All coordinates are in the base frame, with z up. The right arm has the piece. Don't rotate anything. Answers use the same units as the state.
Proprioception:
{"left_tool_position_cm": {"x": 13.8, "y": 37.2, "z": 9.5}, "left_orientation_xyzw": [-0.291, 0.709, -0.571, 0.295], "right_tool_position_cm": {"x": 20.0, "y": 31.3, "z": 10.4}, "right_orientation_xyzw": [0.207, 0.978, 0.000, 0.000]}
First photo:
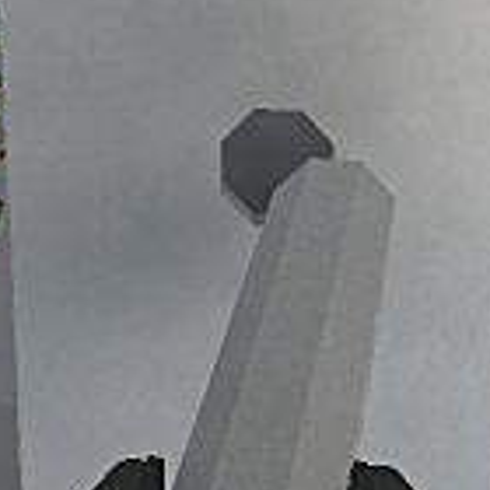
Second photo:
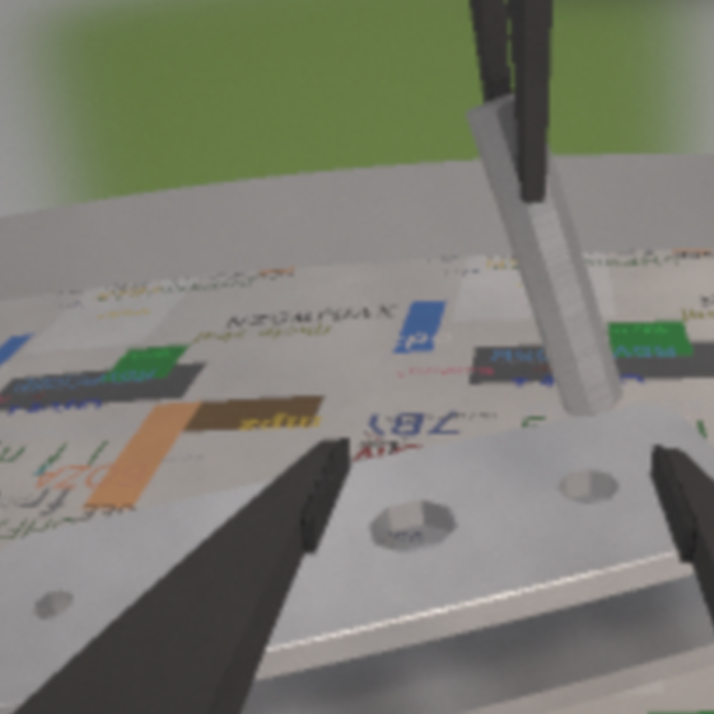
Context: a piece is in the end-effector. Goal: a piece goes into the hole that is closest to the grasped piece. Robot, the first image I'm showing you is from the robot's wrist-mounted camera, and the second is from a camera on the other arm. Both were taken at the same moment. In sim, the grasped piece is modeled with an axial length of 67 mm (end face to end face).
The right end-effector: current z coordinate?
10.4
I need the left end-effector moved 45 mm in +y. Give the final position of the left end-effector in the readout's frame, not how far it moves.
{"x": 13.8, "y": 41.7, "z": 9.5}
